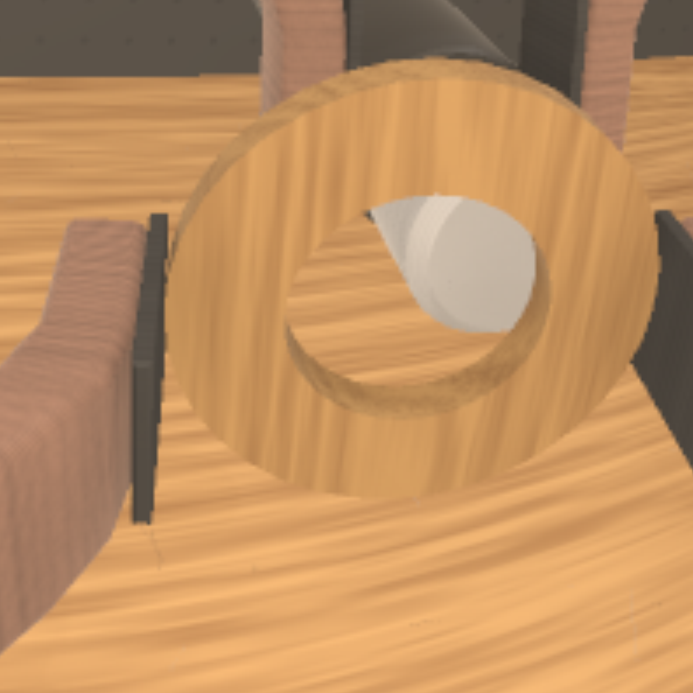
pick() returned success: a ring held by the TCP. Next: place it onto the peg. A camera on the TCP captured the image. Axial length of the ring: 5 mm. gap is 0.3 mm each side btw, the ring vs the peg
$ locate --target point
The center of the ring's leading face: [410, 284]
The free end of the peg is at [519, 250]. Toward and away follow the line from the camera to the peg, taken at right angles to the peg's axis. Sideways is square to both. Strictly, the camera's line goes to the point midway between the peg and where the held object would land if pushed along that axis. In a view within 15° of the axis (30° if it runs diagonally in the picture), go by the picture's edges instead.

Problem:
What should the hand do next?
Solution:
Tilt the ring's tail end 5° right and 5° away from the camera, pivoting on its leading end. Move the ring 10.9 mm right and 9.1 mm away from the camera. Then slide it straight on.

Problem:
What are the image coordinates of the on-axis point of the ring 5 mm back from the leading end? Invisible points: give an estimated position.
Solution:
[419, 312]

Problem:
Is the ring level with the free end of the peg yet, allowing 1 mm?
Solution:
No

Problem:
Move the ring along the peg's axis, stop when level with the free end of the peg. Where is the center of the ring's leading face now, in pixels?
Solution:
[392, 249]

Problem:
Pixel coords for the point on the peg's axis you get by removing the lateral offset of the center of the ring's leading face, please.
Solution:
[543, 283]
